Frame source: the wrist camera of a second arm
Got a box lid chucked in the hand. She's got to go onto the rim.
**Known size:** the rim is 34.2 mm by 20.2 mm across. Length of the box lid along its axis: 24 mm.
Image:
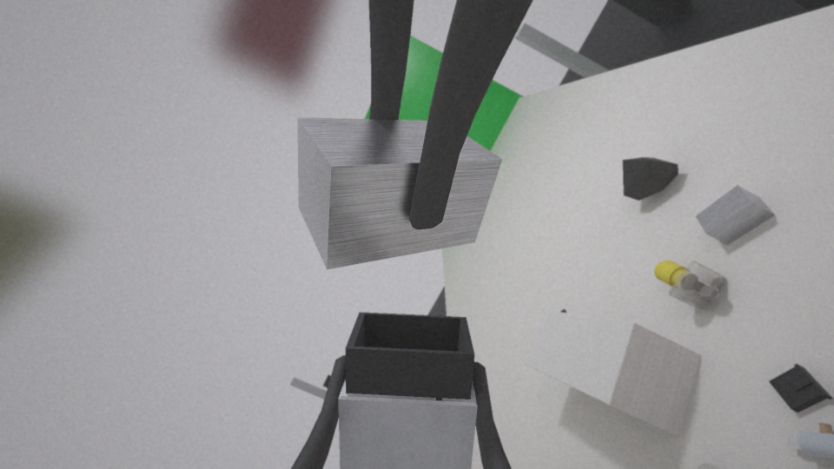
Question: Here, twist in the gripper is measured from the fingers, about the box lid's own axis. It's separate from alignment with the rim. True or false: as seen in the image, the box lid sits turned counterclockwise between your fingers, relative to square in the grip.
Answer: True
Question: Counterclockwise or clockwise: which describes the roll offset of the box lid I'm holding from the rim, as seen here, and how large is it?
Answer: Counterclockwise, 31°.
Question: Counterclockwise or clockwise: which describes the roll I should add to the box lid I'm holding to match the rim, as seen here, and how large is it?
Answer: Clockwise, 31°.
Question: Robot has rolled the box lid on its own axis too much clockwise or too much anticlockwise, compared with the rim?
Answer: anticlockwise
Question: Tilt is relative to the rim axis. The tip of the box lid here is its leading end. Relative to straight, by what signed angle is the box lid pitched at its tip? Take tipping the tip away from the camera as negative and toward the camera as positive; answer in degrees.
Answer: -19°
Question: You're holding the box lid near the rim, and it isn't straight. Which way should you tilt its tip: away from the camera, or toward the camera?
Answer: toward
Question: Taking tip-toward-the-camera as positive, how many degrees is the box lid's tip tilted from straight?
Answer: -19 degrees
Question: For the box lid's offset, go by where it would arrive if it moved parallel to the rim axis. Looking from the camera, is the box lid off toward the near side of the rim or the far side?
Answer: Far side
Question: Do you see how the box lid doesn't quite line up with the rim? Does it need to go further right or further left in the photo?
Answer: It needs to go further right.
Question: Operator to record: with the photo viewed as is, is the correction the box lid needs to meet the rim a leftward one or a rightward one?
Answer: Rightward
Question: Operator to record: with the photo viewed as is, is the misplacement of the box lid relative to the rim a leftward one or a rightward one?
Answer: Leftward
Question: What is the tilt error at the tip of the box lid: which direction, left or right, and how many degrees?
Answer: Left, 7°
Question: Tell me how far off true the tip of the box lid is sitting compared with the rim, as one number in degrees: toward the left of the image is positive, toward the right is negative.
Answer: 7°
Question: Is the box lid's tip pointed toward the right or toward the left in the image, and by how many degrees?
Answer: Toward the left, 7°
